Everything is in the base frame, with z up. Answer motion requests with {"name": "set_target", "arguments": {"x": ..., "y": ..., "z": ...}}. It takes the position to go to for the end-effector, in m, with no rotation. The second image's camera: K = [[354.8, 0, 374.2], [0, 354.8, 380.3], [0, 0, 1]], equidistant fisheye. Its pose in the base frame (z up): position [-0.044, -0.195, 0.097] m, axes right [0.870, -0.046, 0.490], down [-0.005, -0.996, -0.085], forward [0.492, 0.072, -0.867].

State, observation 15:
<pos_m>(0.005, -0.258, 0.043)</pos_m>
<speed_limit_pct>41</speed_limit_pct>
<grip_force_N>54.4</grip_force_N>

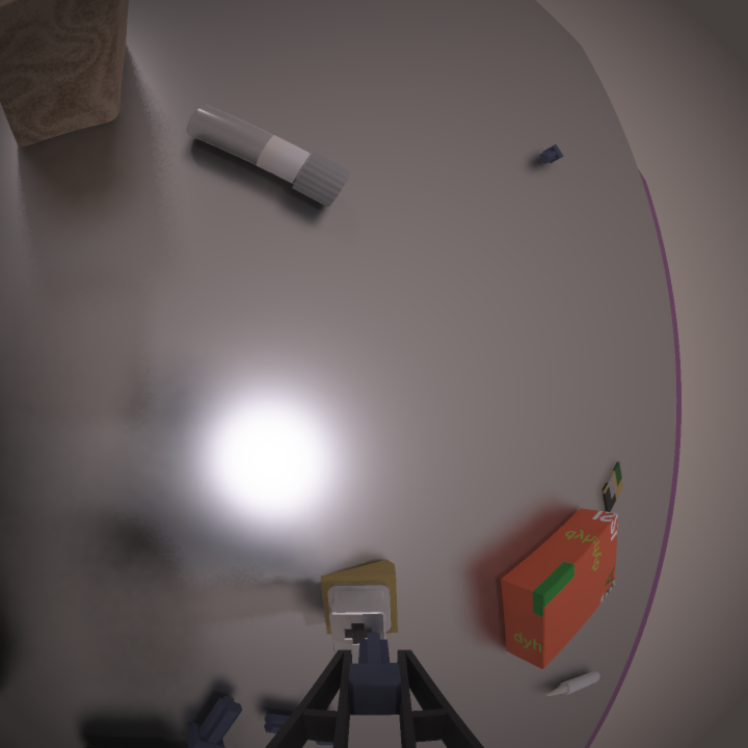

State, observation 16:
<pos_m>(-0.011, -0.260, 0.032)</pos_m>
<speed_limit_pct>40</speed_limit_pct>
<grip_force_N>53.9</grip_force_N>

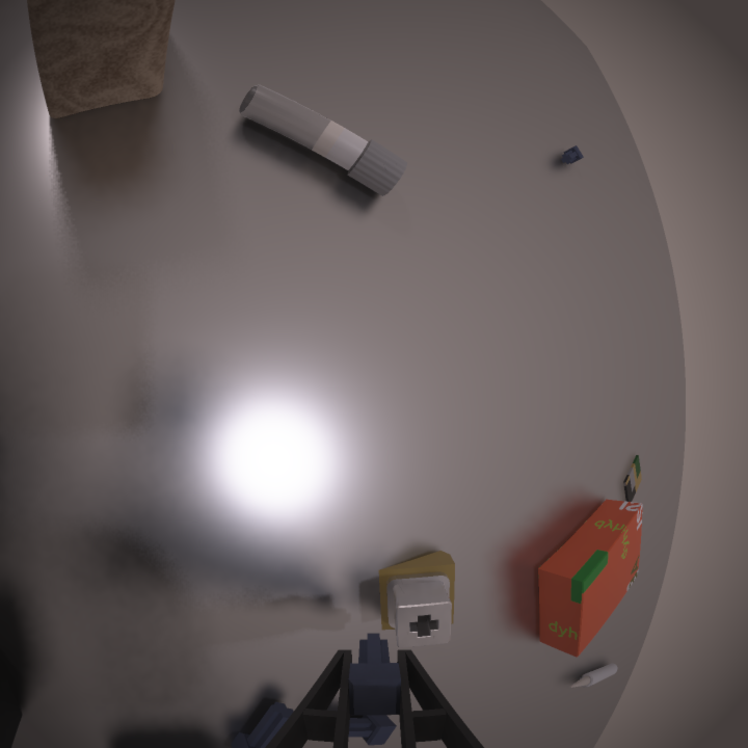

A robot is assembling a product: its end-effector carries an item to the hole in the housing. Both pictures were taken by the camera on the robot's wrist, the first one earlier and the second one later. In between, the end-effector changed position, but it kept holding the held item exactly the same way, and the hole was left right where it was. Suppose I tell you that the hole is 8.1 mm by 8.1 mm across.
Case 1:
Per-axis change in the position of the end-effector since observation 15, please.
(-0.016, -0.002, -0.011)
